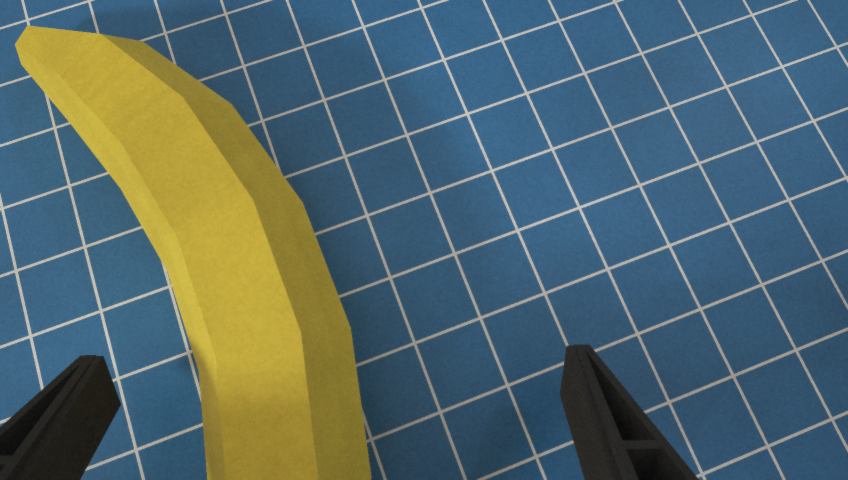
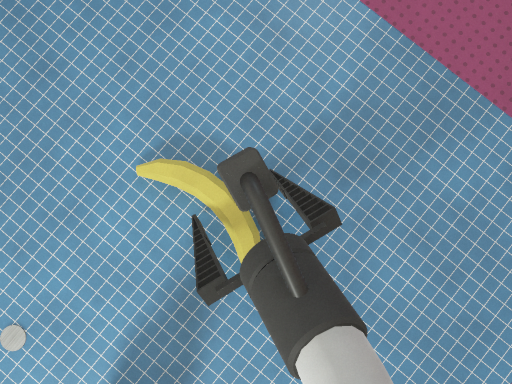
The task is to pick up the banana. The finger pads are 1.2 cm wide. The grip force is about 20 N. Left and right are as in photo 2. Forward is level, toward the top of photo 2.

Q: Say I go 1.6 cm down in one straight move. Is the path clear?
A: No
